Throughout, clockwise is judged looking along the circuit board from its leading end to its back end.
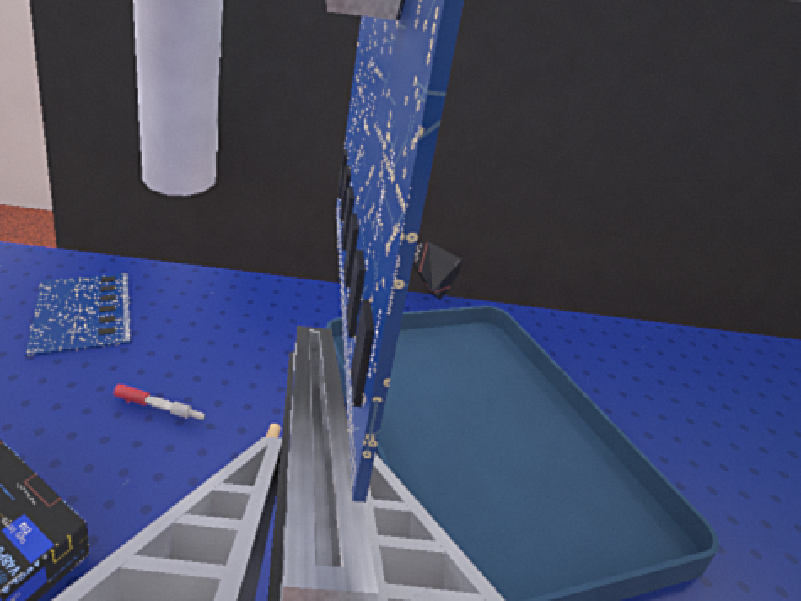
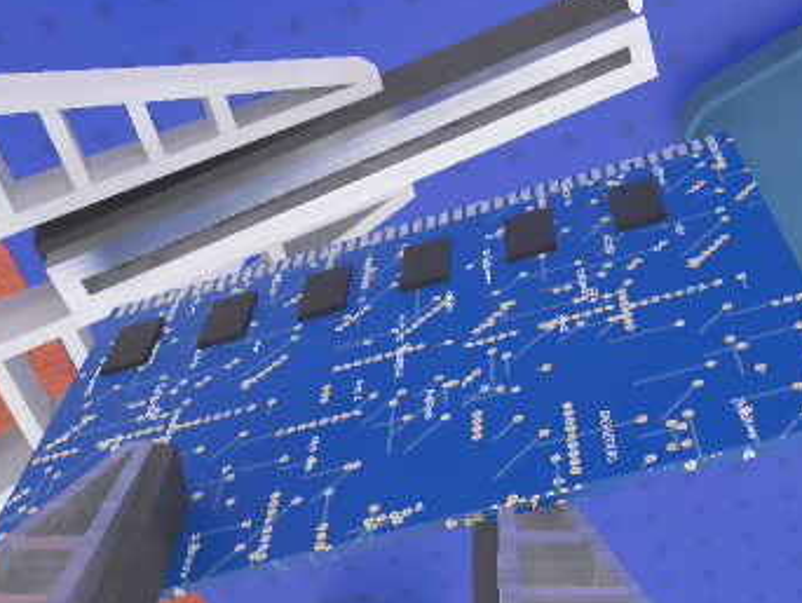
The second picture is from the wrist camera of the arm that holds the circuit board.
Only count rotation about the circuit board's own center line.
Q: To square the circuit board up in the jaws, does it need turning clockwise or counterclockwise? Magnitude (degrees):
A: counterclockwise, 17°
